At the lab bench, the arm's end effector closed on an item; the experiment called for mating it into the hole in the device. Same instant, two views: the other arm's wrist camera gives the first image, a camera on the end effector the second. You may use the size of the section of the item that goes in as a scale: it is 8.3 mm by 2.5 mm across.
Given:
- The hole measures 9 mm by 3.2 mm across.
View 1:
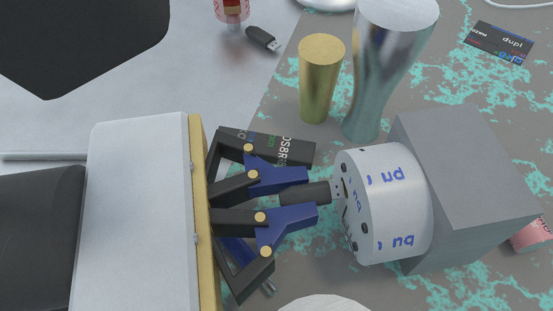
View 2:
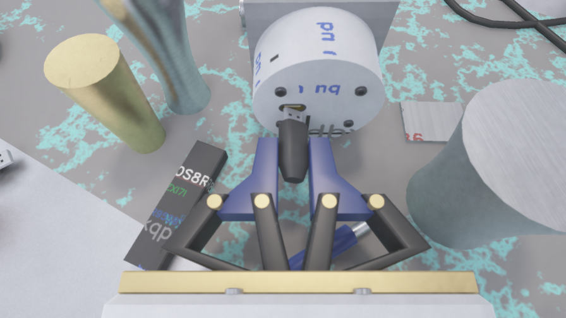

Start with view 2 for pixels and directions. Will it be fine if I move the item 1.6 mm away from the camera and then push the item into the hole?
Not yet. That move goes the wrong way. Turn the item 28 degrees counterclockwise, as seen from its rear end. Move the item 1.6 mm towards the camera. Then slide it straight in.

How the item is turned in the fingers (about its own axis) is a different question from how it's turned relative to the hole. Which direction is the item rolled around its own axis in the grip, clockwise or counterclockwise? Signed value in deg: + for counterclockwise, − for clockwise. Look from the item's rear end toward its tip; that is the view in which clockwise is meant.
-28

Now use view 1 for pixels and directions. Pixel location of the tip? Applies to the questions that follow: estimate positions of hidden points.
[343, 189]

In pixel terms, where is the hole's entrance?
[344, 187]

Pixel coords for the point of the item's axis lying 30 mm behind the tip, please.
[280, 199]

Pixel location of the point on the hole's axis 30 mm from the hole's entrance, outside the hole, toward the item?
[280, 198]

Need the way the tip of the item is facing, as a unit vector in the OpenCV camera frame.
[0.98, -0.15, 0.10]

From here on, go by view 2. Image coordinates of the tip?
[292, 110]

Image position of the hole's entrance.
[292, 107]

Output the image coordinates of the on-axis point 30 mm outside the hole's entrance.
[294, 177]

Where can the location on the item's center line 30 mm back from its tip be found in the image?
[293, 179]

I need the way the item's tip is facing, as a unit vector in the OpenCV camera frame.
[0.00, -0.91, 0.42]

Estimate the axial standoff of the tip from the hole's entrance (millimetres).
0.2 mm

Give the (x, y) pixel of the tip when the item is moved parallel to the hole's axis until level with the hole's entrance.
[292, 110]

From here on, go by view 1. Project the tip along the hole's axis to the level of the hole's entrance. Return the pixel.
[343, 189]
